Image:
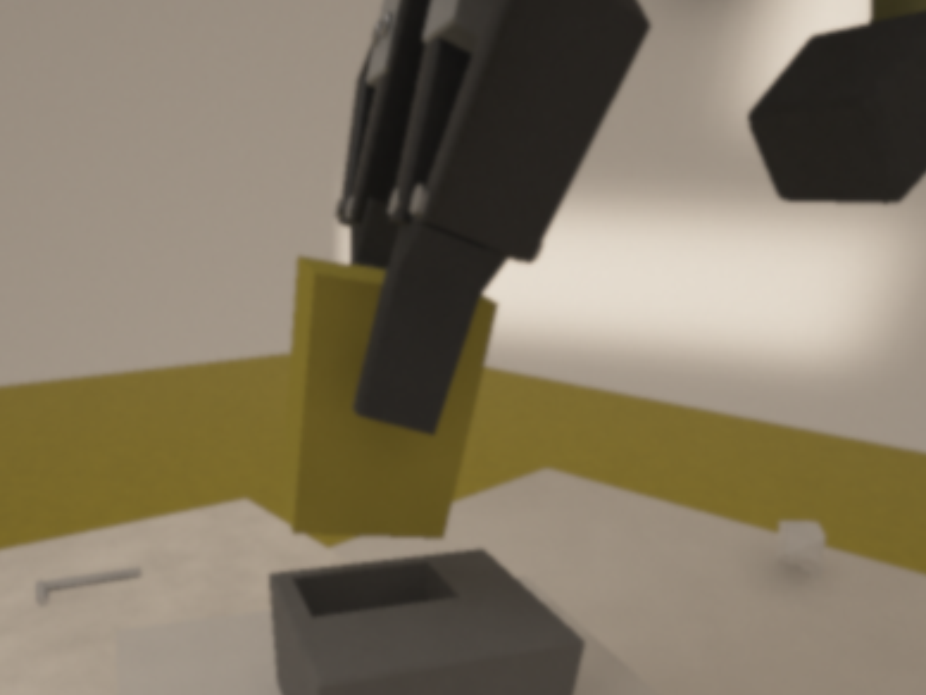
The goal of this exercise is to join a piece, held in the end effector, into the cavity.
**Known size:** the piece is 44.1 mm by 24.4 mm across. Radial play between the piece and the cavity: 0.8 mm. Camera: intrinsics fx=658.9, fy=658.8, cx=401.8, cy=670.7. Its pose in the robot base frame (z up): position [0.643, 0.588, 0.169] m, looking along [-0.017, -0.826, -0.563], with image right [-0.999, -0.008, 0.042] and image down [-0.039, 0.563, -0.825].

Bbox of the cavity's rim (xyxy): [292, 561, 459, 617]

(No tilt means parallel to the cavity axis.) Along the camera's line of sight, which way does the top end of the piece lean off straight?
Toward the camera
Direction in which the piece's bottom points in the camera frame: [-0.17, 0.79, 0.59]
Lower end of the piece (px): (361, 517)

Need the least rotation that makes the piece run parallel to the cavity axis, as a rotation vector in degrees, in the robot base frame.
[3, 8, 0]

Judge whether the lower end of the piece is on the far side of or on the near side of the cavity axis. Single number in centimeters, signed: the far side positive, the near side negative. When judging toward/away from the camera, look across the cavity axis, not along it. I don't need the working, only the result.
0.43
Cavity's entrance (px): (374, 587)
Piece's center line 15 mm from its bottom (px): (368, 468)
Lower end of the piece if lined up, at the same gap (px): (375, 523)

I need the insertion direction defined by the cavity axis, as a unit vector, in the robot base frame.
[0.00, 0.00, -1.00]

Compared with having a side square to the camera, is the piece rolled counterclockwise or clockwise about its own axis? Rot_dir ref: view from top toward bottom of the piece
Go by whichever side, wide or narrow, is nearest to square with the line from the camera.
Counterclockwise

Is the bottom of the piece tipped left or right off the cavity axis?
Left

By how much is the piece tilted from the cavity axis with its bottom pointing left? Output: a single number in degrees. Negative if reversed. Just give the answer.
8
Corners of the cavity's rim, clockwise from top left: (292, 577), (427, 561), (459, 597), (311, 617)
